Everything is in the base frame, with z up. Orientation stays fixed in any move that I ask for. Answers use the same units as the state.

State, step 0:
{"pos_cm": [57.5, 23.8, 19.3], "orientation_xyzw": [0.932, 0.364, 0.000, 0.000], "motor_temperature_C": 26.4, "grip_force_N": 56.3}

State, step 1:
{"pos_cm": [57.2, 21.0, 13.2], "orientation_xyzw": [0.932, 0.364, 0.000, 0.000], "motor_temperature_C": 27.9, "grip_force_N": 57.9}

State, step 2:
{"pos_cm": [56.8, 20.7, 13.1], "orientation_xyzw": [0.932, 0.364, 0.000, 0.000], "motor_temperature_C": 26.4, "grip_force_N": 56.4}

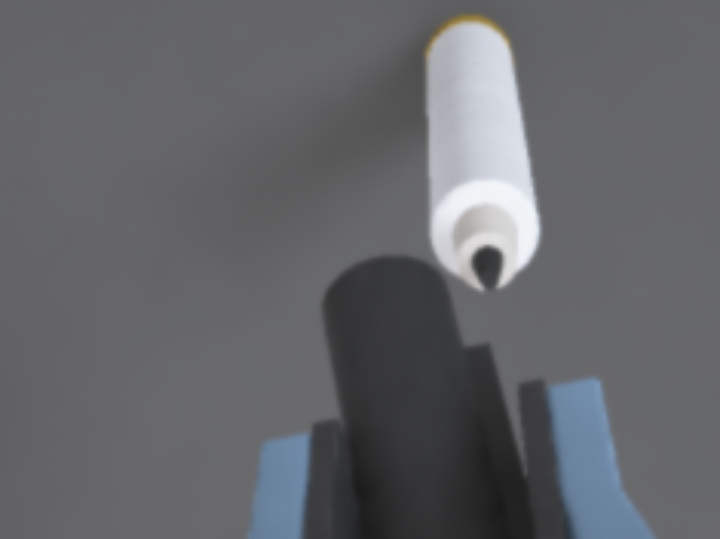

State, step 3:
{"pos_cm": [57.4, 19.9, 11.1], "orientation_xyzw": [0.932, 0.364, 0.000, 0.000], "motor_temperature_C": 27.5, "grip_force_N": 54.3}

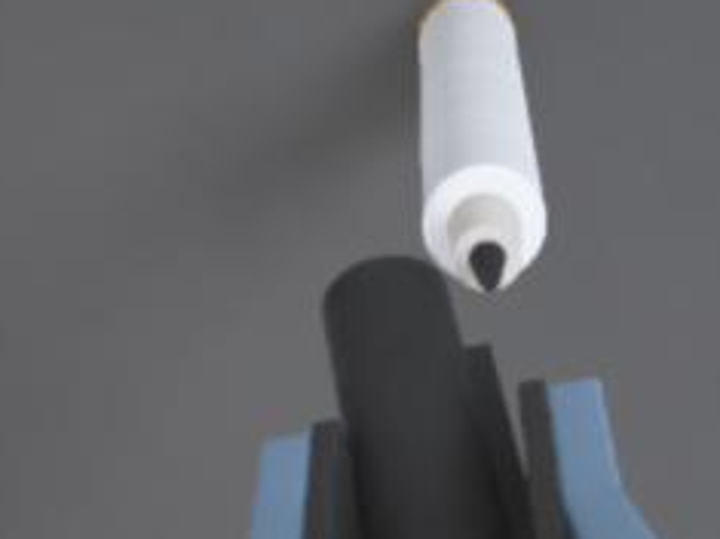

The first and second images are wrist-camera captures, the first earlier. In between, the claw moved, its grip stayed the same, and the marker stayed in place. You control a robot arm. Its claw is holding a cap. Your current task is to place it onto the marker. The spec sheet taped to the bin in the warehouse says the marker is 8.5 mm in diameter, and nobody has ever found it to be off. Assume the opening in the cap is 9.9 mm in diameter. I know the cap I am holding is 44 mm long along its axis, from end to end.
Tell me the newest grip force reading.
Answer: 54.3 N
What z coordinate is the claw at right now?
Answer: 11.1 cm
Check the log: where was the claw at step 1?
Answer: [57.2, 21.0, 13.2]
